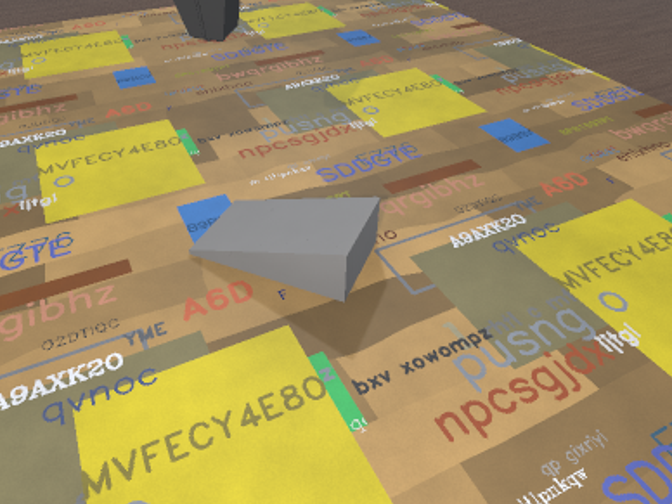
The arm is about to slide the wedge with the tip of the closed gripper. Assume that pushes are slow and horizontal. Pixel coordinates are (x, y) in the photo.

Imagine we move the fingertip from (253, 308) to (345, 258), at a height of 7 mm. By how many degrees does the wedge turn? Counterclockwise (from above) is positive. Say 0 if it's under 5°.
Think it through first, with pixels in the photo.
In the photo, it goes mostly right.
The center of mass is at (304, 239).
The push's line passes below the center of mass.
Pushing right, below the center of mass, turns it counterclockwise.
Answer: 28
